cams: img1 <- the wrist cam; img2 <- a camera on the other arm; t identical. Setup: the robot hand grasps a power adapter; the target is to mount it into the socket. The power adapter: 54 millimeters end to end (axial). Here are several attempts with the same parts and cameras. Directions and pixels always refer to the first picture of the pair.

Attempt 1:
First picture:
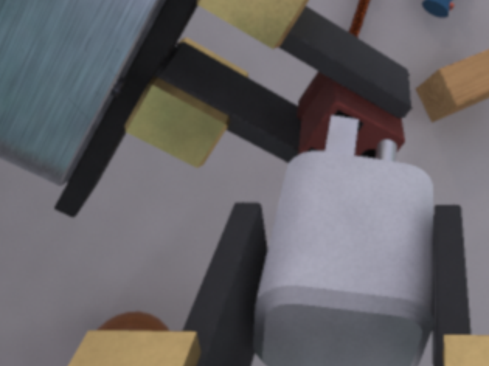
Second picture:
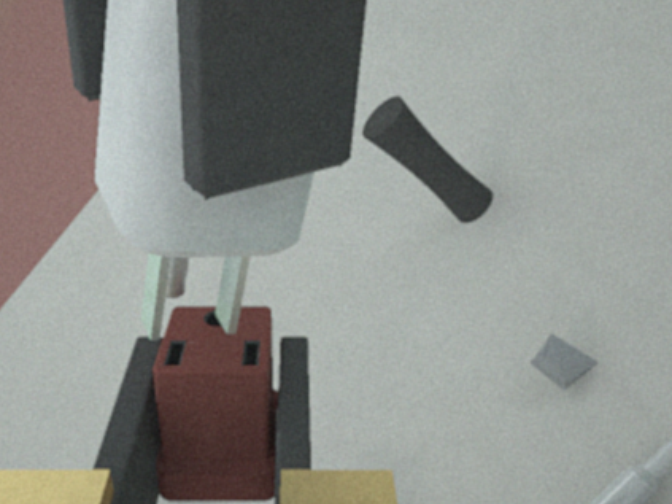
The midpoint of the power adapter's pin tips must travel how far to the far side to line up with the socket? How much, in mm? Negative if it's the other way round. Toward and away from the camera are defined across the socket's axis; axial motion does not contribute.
5.2
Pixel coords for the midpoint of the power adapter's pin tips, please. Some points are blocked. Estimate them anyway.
(362, 142)
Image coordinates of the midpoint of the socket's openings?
(352, 148)
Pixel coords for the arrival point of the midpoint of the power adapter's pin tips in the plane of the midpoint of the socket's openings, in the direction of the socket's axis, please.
(362, 130)

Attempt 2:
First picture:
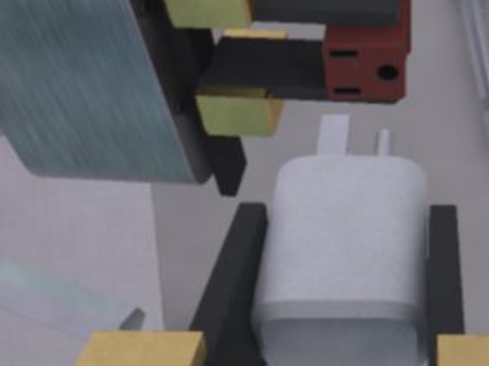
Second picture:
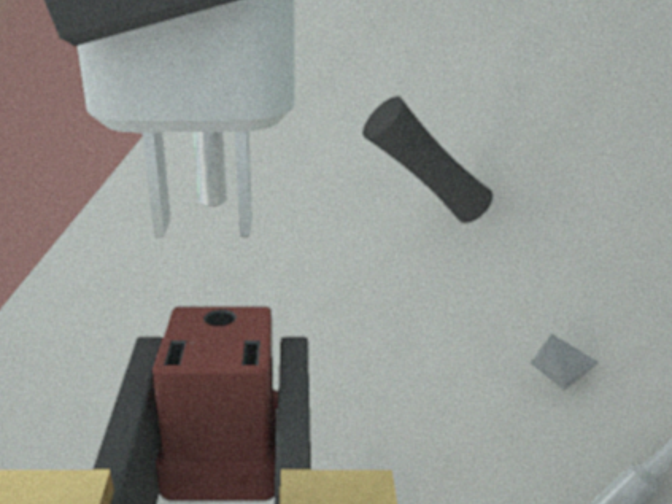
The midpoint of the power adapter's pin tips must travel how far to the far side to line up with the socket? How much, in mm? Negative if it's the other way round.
0.0
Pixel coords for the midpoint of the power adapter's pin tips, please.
(360, 135)
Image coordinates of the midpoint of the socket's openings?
(365, 73)
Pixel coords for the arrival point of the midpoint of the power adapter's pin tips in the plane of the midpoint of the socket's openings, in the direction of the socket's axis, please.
(365, 73)

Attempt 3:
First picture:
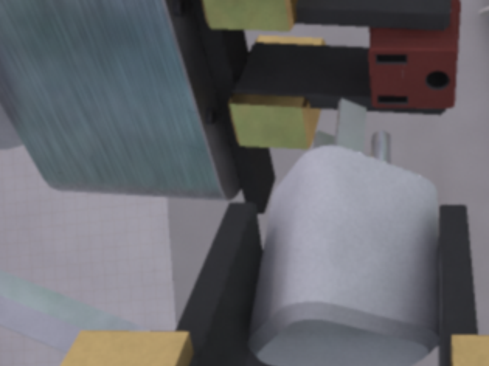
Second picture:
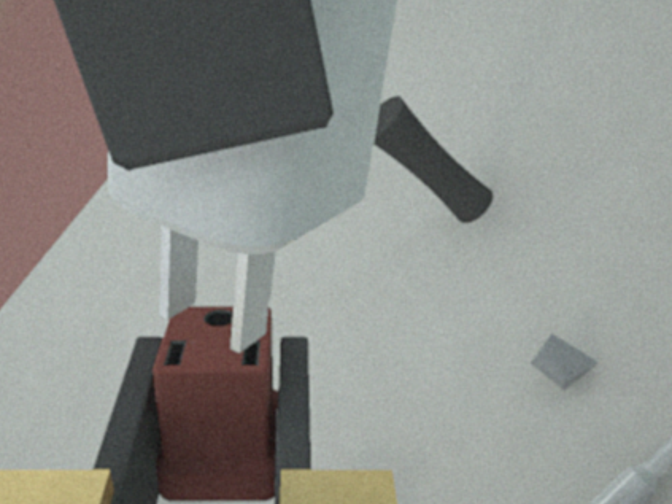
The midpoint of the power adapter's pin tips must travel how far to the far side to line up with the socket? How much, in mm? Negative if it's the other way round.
-5.4
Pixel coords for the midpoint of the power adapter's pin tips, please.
(359, 127)
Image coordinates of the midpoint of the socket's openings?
(413, 80)
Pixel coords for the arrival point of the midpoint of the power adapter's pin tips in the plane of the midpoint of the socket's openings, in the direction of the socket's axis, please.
(363, 94)
